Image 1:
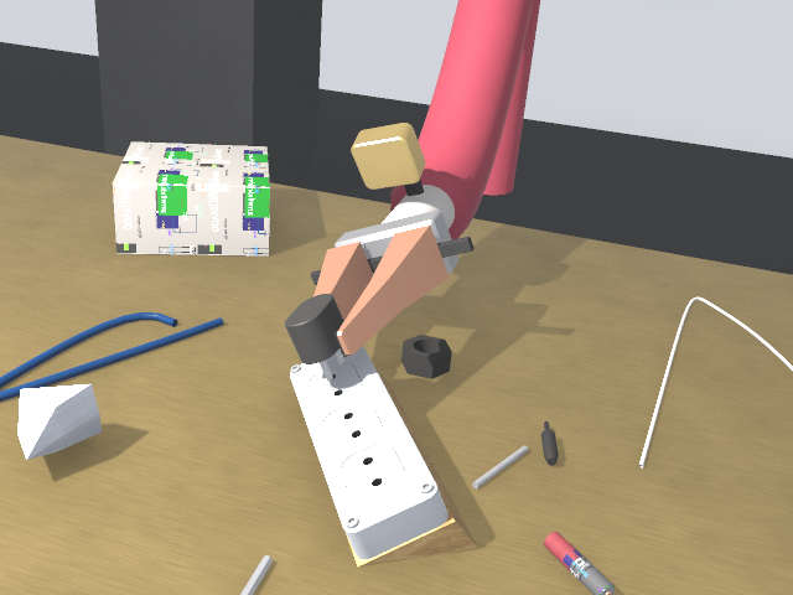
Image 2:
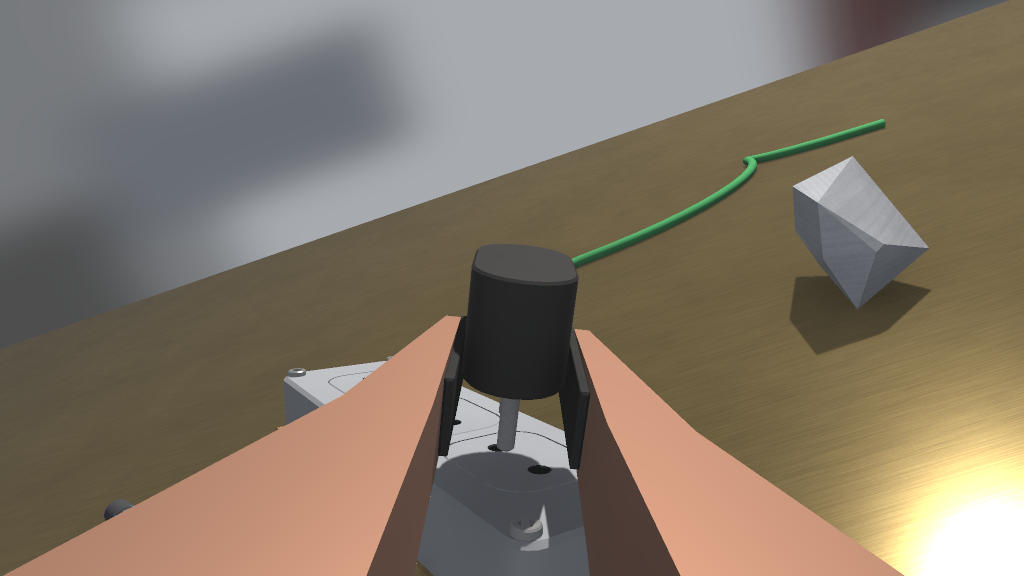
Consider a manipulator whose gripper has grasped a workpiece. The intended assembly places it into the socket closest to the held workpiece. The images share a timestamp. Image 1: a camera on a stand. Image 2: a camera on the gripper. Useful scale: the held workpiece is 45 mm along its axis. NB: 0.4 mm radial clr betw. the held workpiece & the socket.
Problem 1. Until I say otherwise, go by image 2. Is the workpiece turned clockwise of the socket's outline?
Yes.

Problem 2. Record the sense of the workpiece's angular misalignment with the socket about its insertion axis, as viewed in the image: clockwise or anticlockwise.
clockwise

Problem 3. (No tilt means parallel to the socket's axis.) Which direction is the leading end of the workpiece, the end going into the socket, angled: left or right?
left

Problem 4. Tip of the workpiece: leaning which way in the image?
Left

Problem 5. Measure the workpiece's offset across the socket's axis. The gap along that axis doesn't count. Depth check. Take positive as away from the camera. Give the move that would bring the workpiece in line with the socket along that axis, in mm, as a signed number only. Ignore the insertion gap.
+2.9

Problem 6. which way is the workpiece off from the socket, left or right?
left

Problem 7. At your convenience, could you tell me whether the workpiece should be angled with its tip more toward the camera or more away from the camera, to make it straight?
Toward

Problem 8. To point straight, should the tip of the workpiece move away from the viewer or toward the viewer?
toward
